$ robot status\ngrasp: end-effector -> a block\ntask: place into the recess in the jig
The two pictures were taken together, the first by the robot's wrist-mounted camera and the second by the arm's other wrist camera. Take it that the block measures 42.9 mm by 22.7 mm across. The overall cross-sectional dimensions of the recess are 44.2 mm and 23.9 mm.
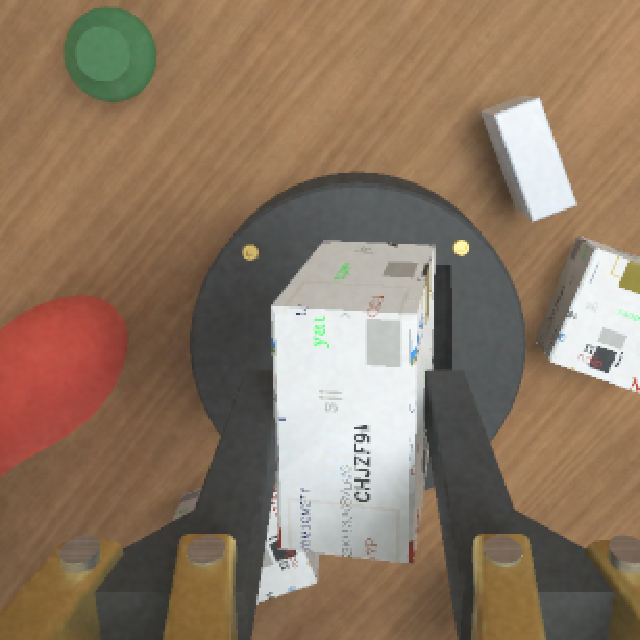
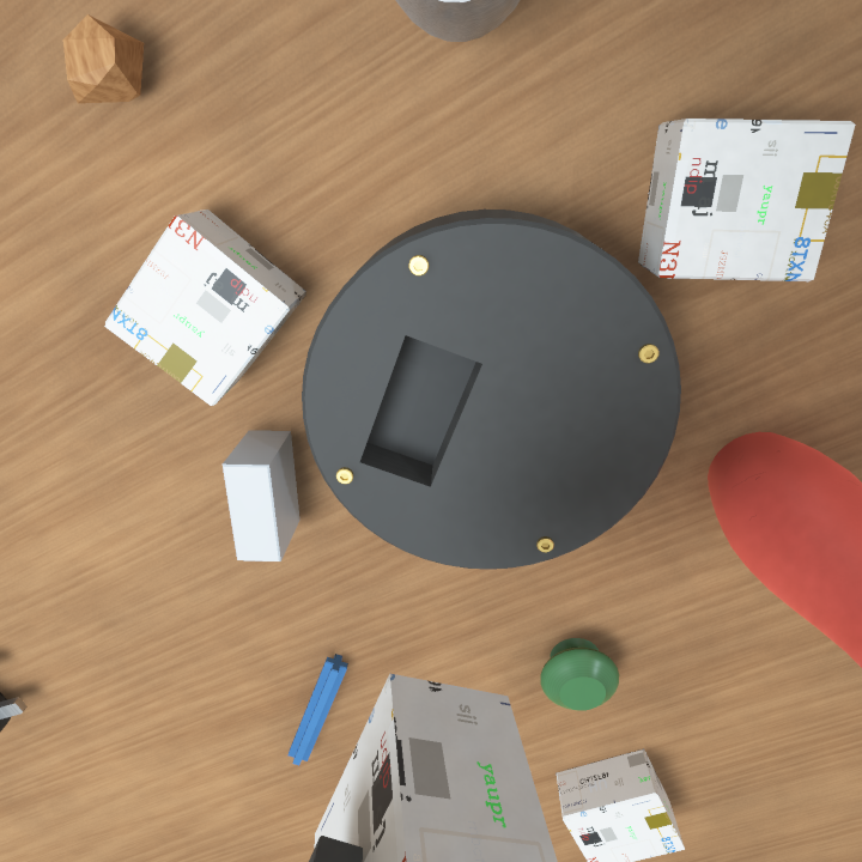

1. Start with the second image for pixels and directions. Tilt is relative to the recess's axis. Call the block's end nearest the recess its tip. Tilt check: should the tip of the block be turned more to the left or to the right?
right
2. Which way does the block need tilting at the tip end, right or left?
Right
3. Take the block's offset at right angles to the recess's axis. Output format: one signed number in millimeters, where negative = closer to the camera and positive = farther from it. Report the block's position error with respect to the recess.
31.8
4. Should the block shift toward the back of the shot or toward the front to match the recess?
Toward the front
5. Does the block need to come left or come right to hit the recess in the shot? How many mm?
Left, 7.8 mm
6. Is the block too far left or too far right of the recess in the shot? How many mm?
Right, 7.8 mm
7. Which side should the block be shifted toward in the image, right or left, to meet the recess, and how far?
Left, 7.8 mm
